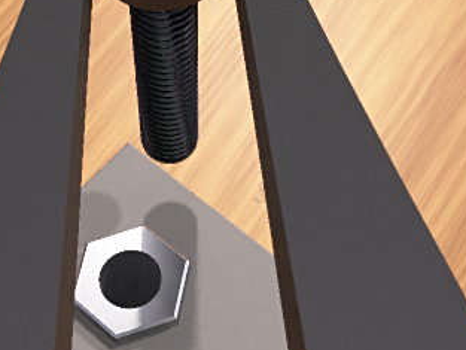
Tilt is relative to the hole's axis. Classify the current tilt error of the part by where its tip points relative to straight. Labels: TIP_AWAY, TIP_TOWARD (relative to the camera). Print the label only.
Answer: TIP_AWAY

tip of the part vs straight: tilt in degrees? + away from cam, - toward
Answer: +3°

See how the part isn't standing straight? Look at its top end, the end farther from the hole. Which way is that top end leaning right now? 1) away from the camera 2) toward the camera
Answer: 2

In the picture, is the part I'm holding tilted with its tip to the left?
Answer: Yes

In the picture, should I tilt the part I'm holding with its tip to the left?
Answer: No

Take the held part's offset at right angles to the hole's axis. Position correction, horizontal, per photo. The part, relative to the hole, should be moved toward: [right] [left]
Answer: Left

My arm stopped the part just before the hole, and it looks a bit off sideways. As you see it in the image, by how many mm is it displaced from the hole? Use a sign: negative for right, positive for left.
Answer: -8.5 mm

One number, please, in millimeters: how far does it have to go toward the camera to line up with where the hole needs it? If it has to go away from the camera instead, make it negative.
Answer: +15.6 mm
